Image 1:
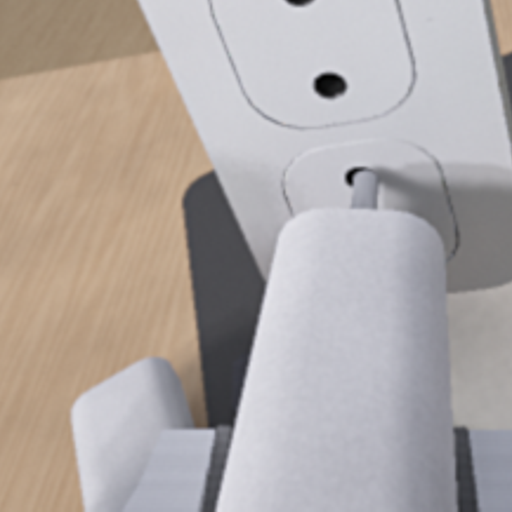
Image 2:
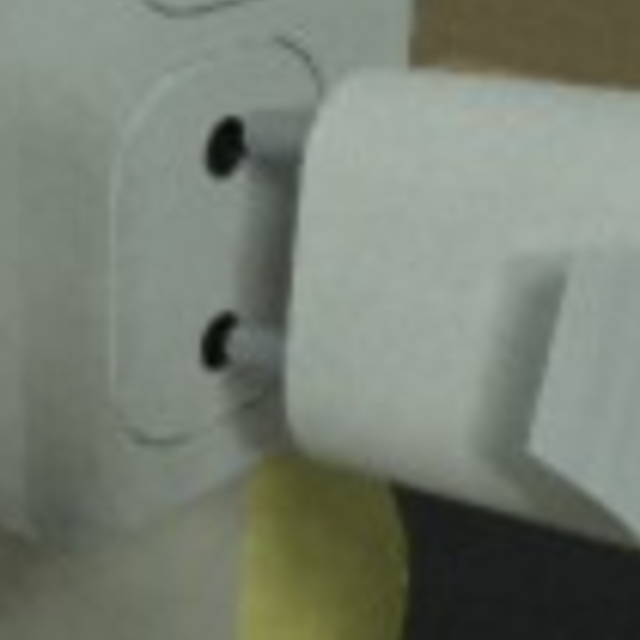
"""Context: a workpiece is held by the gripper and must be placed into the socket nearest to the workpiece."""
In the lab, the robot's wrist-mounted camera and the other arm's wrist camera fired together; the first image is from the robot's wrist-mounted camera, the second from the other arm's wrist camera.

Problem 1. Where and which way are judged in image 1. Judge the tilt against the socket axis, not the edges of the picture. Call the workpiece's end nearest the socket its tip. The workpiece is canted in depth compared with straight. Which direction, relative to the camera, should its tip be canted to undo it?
Toward the camera
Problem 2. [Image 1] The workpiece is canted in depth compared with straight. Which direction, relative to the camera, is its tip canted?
Away from the camera
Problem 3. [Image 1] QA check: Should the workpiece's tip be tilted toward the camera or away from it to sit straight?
The tip should be tilted 7.5° toward the camera.
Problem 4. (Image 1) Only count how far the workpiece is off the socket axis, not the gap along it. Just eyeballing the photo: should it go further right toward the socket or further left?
It should go further right.
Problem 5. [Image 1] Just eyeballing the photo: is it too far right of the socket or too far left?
It's too far left.
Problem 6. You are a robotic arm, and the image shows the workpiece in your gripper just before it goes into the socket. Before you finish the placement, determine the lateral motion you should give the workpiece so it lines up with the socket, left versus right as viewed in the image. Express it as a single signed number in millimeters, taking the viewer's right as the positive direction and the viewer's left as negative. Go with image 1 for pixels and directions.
+1.0 mm
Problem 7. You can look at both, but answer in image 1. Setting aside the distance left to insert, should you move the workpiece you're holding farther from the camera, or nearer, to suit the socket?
Farther
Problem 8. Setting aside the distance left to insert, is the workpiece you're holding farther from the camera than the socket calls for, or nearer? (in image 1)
Nearer
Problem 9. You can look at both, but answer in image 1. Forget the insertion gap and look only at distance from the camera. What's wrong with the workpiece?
Too close to the camera.
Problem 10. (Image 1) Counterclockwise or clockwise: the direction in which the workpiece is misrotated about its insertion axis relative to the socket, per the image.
clockwise
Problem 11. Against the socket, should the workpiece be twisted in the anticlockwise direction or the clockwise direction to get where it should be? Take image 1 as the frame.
anticlockwise
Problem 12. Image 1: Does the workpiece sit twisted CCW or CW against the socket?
It sits twisted 13.1° CW.
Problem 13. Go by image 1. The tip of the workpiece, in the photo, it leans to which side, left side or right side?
right
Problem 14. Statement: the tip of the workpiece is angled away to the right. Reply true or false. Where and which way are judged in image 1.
true
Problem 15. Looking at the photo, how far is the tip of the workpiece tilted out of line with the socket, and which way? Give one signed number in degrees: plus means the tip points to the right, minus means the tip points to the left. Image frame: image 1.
1.6°
